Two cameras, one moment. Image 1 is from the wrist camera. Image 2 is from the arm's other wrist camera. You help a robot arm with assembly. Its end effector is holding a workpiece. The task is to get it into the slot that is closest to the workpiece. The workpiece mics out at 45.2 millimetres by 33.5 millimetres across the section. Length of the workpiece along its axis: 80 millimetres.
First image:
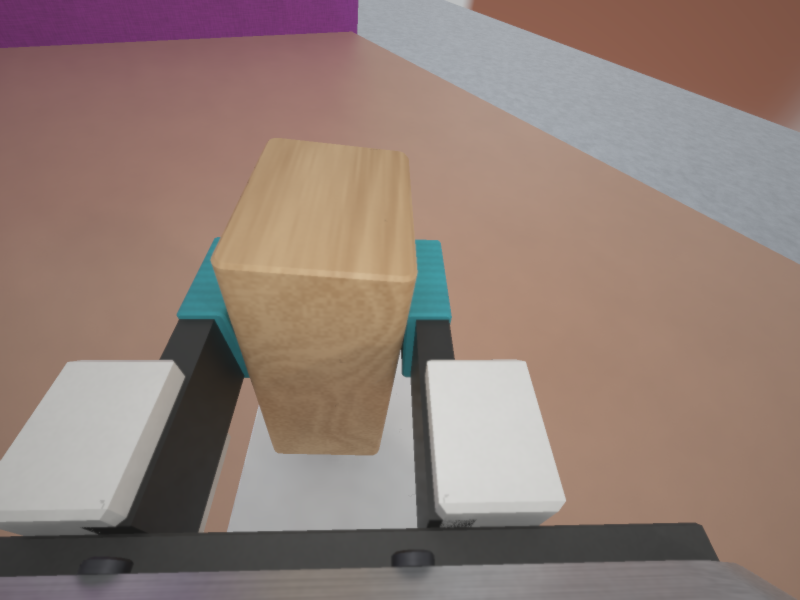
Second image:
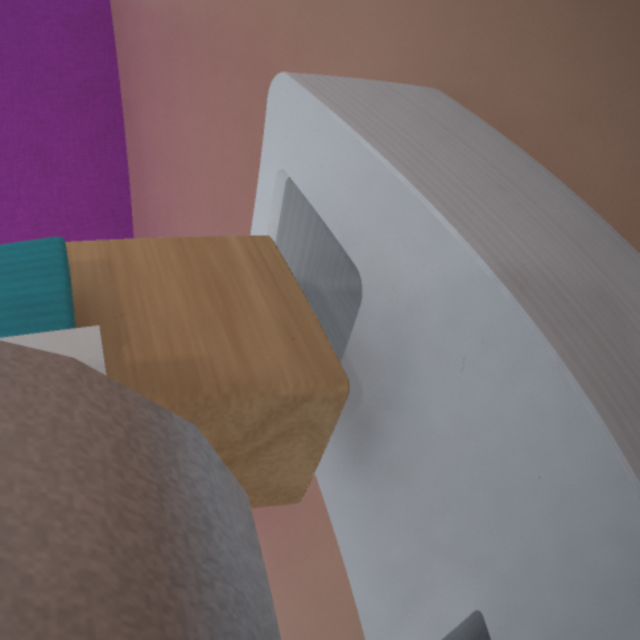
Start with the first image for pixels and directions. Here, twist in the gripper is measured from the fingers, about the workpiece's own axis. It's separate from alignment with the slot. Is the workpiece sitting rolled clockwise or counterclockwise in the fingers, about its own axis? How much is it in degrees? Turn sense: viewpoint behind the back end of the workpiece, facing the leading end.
0°
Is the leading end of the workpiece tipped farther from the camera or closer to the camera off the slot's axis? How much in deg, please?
0°
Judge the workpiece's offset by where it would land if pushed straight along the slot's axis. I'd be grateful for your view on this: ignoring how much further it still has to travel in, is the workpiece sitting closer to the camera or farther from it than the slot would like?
closer
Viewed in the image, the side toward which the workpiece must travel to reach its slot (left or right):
Right
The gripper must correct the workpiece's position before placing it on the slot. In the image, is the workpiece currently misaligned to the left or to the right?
To the left
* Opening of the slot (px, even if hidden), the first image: [341, 352]
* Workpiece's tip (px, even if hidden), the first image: [333, 391]
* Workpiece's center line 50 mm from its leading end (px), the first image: [331, 296]
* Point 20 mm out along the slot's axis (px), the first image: [342, 323]
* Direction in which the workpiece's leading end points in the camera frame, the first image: [-0.13, 0.67, 0.73]
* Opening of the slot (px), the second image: [300, 286]
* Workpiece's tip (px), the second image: [289, 364]
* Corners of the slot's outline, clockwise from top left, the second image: [279, 172], [360, 285], [316, 413], [259, 287]
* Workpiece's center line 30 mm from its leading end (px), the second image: [141, 372]
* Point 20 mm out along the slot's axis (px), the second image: [219, 288]
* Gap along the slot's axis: 11 mm
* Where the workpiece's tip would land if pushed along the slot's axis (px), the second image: [337, 361]
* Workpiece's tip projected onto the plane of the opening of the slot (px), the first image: [333, 405]
